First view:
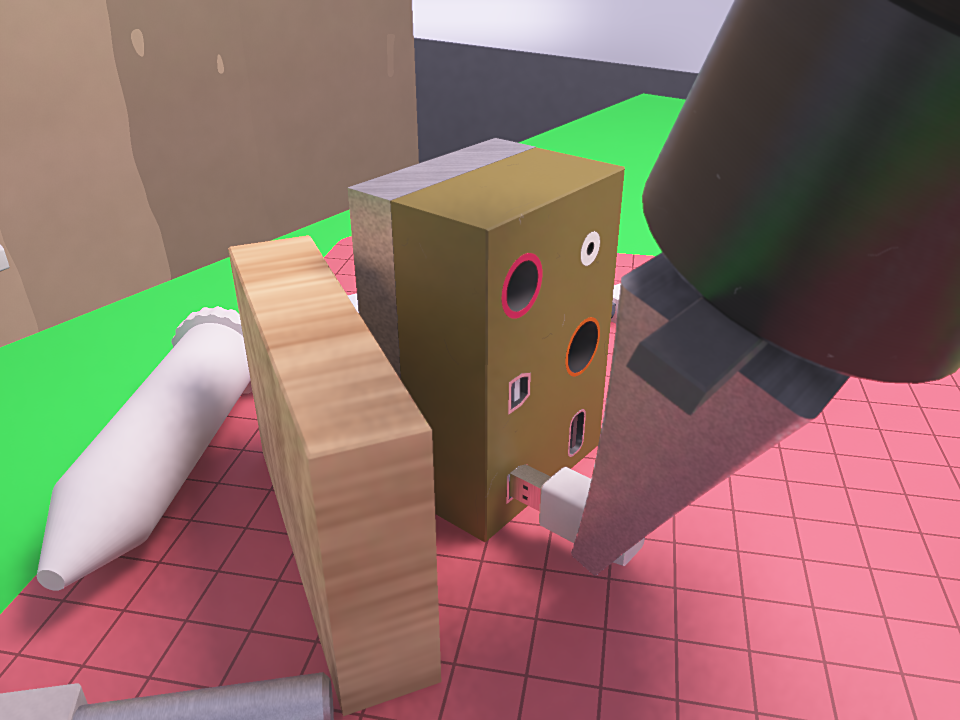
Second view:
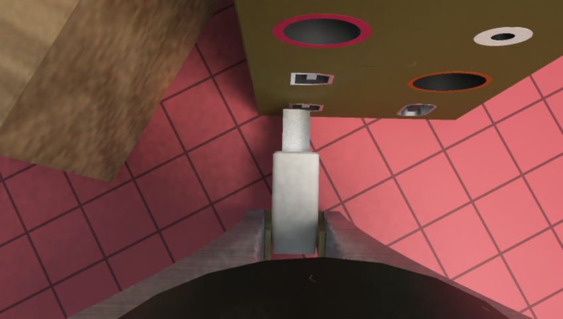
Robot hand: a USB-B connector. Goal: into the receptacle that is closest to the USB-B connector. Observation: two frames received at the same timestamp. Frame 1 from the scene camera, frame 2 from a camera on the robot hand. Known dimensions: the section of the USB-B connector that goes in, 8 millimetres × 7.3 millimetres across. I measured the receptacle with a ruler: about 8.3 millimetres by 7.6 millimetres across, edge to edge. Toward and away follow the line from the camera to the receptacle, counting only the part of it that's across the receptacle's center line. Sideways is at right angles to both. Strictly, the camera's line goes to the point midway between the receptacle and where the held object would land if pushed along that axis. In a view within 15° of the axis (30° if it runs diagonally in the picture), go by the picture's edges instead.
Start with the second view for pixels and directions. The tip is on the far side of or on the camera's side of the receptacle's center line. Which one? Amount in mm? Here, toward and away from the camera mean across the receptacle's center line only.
camera's side, 4.3 mm
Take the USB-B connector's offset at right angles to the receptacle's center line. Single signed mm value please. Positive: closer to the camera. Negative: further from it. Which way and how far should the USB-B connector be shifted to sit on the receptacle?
-4.3
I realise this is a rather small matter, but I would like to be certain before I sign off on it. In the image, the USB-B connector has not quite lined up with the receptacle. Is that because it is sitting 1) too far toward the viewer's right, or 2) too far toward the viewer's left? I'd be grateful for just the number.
2
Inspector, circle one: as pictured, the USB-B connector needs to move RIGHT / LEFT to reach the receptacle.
Right
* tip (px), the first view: (516, 478)
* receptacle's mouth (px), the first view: (516, 481)
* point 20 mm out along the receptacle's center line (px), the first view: (574, 511)
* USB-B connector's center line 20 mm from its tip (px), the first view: (576, 507)
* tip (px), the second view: (296, 111)
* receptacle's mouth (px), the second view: (305, 107)
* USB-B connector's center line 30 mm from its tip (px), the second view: (294, 221)
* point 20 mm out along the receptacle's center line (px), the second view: (304, 178)
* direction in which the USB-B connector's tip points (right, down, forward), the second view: [0.02, -0.99, 0.11]
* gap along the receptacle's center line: 2.0 mm
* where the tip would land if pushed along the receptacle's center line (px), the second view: (296, 104)
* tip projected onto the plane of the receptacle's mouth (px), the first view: (511, 475)
